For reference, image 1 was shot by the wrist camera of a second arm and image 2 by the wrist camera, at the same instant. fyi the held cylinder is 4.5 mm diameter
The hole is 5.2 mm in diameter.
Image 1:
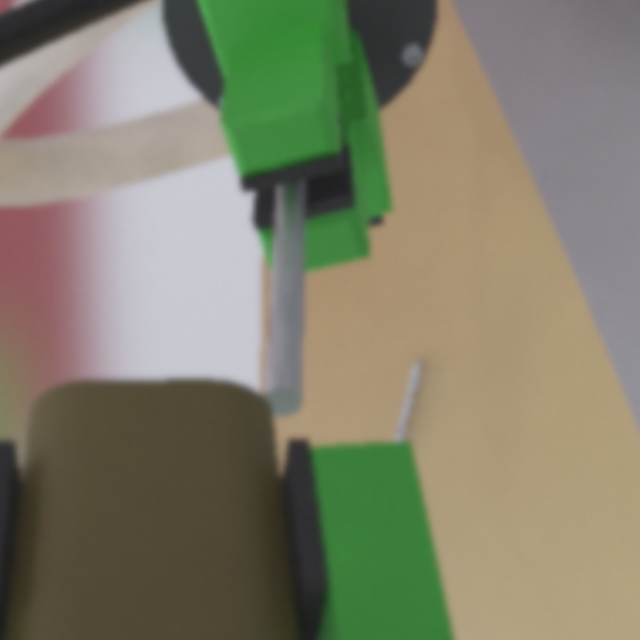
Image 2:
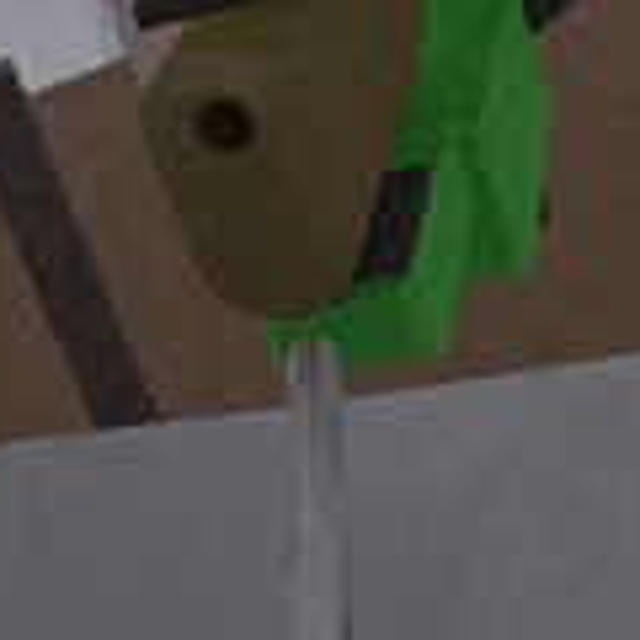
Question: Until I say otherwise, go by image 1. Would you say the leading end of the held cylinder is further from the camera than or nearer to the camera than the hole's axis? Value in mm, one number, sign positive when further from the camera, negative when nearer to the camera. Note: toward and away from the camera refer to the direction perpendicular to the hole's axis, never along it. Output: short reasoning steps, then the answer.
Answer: Image 1: leading end at (282,402), hole at (87,413)
Image 2: leading end at (314,357), hole at (224,127)
Let g be the gap along the axis, d the offset away from image 1's camera, and s the offset to the right in image 1
s ≈ 22.0 mm
In image 1 it looks 2.1 mm out along the axis: 0.75 g - 0.66 d + 0.07 s = 2.1
In image 2 it looks 16.0 mm across the axis (right is positive): 0.74 d + 0.67 s = 16.0
Solving: g = 2.2 mm, d = 1.7 mm
So: 1.7
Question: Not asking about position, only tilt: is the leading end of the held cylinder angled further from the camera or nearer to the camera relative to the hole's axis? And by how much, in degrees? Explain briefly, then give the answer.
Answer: Leading end at (282,402)
50 mm back along its center line: (290,196)
If it were straight, that would be at (250,153)
The difference has a component of 41.2 px further from the camera
At about 5.32 px/mm, that's 41.2 / 5.32 = 7.7 mm
Its tail end leans asin(7.7 / 50) = 9° that way, so its leading end points nearer to the camera
So: Nearer, 9°
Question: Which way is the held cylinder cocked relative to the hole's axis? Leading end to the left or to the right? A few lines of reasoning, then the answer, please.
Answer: Leading end at (282,402)
50 mm back along its center line: (290,196)
If it were straight, that would be at (250,153)
The difference has a component of 40.5 px to the right
At about 6.62 px/mm, that's 40.5 / 6.62 = 6.1 mm
Its tail end leans asin(6.1 / 50) = 7° that way, so its leading end points to the left
So: Left
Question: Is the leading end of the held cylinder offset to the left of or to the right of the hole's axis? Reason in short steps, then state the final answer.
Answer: Leading end at (282,402), hole at (87,413)
Gap along the axis ≈ 2.2 mm
Pushed straight in, it lands at (284,416)
Its miss has a component of 197.2 px to the right
Scale that way ≈ 8.98 px/mm
Offset = 197.2 / 8.98 = 22.0 mm
So: Right
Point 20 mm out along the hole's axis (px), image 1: (94,296)
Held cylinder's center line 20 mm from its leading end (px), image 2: (317,510)
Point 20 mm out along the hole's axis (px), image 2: (166,243)
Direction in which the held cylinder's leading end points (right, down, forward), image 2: [0.01, -0.44, 0.90]
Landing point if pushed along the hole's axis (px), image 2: (319,343)
